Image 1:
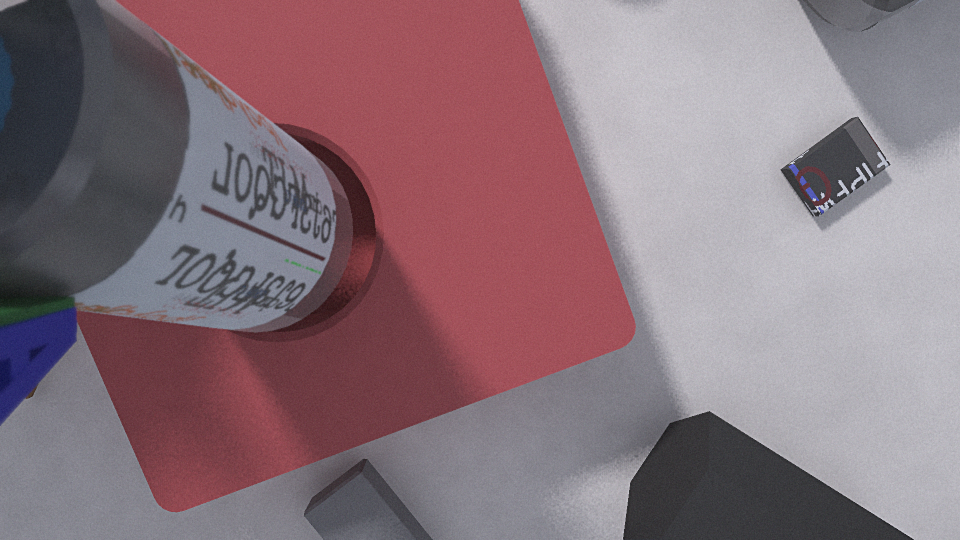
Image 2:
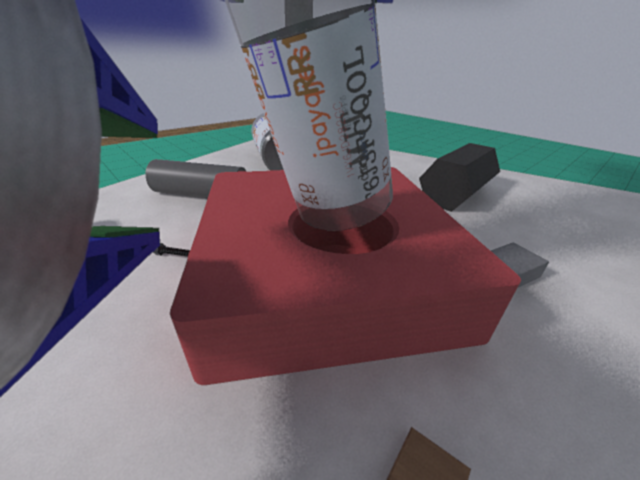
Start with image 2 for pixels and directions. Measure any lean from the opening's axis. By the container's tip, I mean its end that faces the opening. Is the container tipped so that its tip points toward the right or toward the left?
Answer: Its tip points toward the right.
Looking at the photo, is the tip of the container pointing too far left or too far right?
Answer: It's pointing too far right.
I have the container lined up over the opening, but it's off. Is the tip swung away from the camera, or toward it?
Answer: Away from the camera.
